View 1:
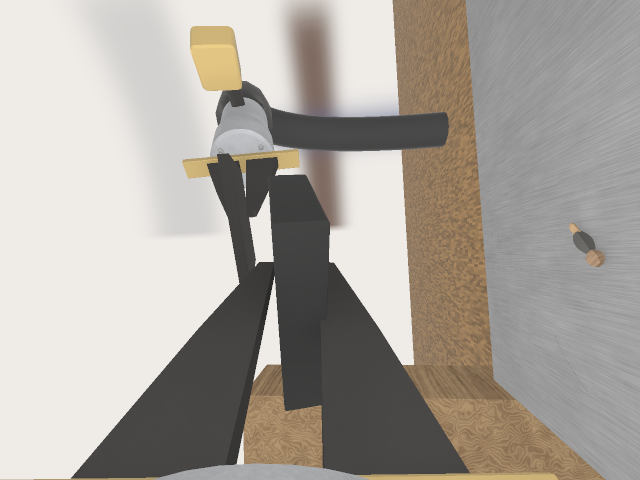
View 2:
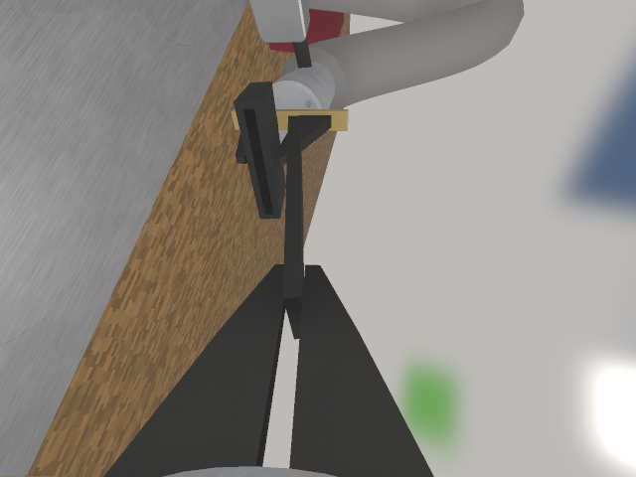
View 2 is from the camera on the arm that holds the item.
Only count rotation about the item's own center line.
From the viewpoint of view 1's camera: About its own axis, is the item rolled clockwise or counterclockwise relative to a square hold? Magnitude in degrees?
0.5 degrees counterclockwise
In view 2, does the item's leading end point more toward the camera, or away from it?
Away
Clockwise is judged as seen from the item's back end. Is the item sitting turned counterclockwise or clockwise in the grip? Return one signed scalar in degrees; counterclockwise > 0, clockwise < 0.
-0.5
